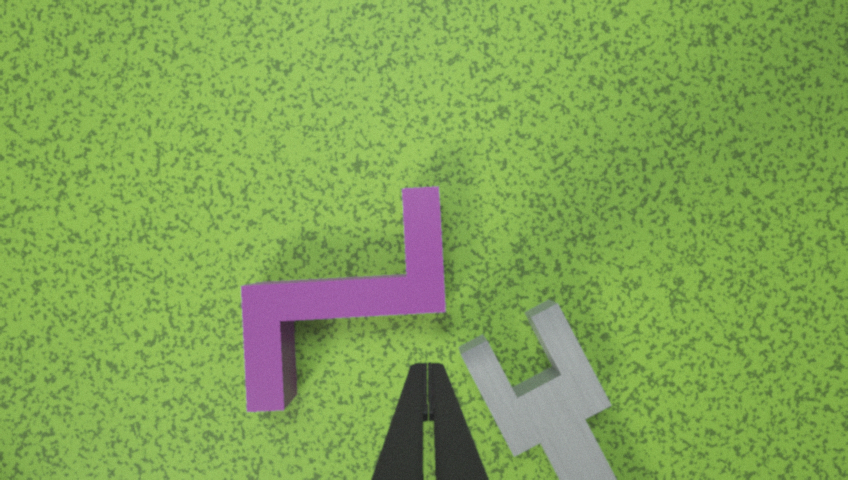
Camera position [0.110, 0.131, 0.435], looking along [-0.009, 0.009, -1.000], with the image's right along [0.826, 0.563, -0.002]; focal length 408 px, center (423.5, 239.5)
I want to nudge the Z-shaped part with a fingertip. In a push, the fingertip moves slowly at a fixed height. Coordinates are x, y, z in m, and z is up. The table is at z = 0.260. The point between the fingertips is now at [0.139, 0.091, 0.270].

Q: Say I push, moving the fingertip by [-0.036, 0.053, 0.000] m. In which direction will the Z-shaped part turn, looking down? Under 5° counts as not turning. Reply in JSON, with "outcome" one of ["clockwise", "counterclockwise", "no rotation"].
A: {"outcome": "counterclockwise"}
